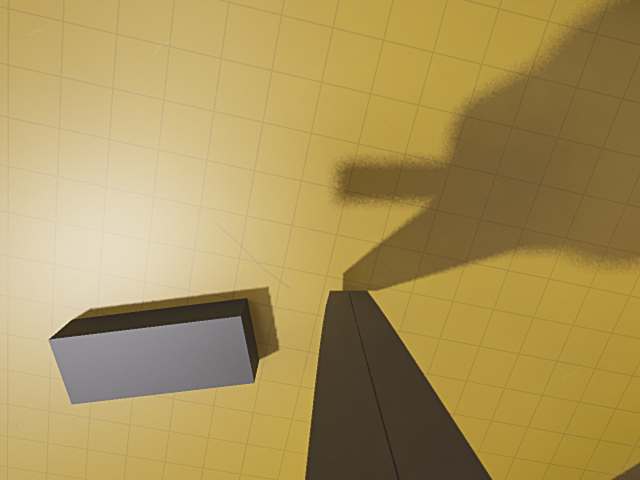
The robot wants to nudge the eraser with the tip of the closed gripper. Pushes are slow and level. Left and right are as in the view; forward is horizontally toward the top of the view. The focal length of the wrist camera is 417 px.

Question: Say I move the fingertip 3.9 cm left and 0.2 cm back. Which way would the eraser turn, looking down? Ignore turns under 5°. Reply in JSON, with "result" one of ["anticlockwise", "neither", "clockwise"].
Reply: {"result": "anticlockwise"}
